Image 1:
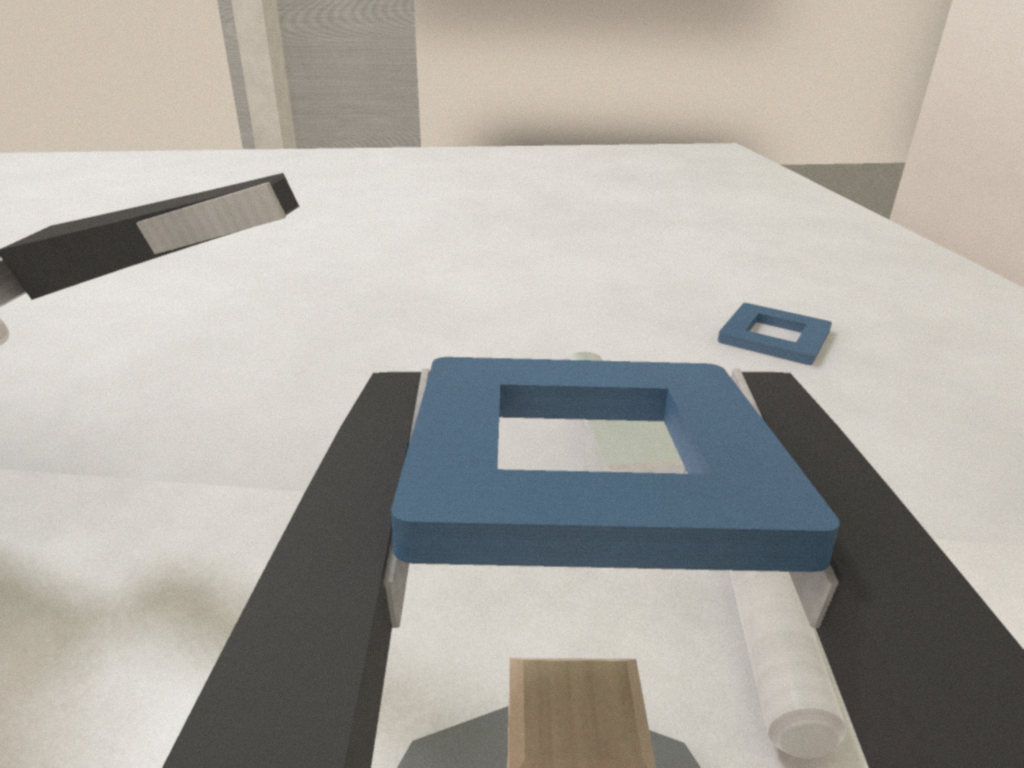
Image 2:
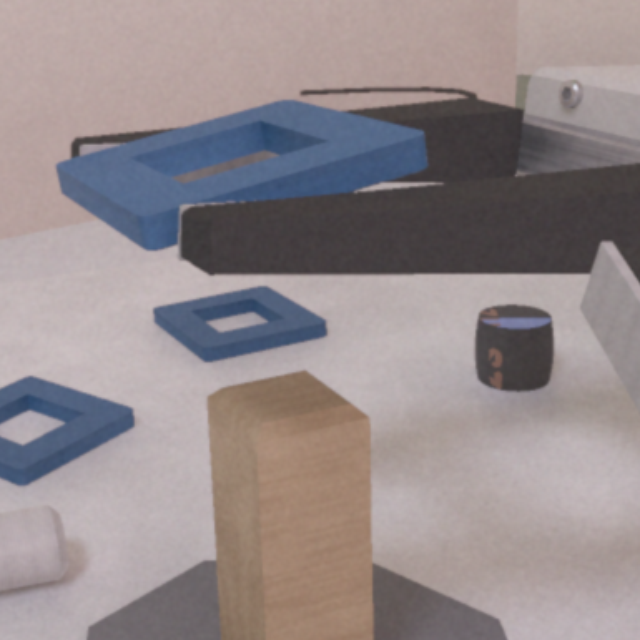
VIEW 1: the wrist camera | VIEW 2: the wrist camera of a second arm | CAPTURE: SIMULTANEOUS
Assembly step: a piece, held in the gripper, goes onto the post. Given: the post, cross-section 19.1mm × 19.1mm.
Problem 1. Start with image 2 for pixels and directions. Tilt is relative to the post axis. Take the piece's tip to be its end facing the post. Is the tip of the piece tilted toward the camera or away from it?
away
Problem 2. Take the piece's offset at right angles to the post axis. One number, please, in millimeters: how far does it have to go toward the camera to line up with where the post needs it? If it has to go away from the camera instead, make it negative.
-3 mm
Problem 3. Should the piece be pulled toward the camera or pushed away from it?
pushed
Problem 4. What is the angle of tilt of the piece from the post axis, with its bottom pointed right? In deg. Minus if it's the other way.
7
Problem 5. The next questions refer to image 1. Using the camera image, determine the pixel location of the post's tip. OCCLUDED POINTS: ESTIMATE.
(579, 706)
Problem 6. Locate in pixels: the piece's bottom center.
(590, 460)
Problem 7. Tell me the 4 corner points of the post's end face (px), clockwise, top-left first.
(523, 660), (626, 660), (642, 760), (524, 759)
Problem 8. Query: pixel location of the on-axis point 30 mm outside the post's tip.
(594, 542)
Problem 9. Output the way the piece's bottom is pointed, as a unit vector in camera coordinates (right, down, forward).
[-0.03, 0.92, 0.39]
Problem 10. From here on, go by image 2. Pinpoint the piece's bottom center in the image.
(230, 181)
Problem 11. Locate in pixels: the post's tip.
(285, 395)
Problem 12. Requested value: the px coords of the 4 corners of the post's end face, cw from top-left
(222, 387), (305, 369), (351, 403), (262, 423)
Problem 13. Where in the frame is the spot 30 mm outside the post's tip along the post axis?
(278, 213)
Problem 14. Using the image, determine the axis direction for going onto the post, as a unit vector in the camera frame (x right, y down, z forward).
[0.09, 0.95, 0.30]
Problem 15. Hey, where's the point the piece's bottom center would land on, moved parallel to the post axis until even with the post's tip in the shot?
(241, 405)
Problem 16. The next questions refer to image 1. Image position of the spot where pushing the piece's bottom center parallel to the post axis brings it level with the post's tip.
(573, 659)
